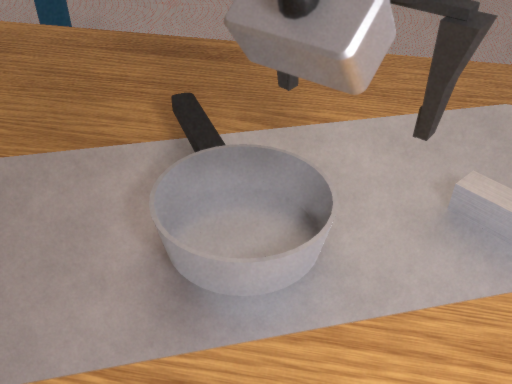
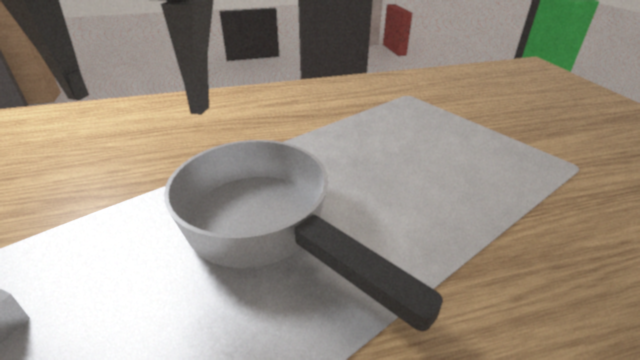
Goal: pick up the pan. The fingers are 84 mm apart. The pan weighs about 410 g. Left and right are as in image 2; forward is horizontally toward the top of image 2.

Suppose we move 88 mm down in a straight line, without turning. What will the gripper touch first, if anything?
Nothing
